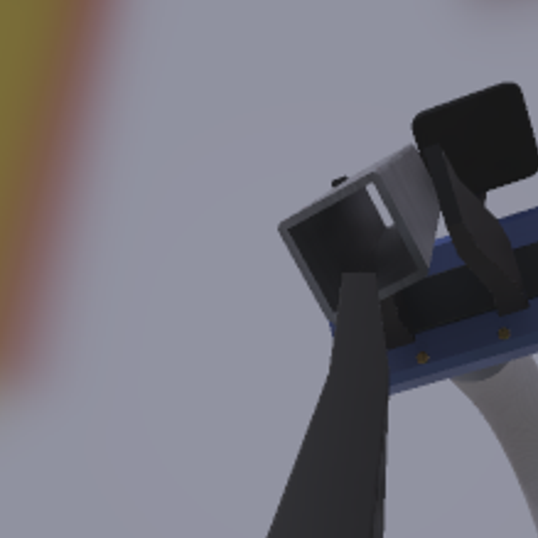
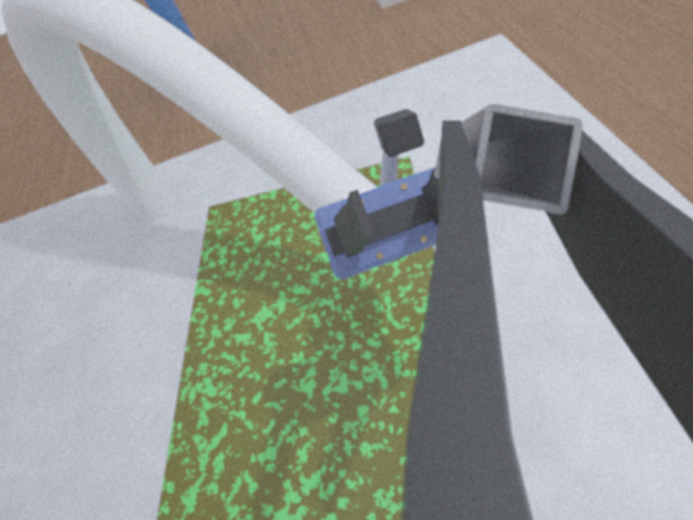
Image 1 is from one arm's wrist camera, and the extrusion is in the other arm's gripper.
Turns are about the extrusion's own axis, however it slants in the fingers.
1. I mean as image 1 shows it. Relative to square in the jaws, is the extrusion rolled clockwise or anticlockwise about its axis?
Anticlockwise
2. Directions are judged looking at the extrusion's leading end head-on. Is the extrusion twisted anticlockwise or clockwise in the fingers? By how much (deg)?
Anticlockwise, 10 degrees
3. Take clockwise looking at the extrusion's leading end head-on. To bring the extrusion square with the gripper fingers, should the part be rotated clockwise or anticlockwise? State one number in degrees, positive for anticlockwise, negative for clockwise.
-10
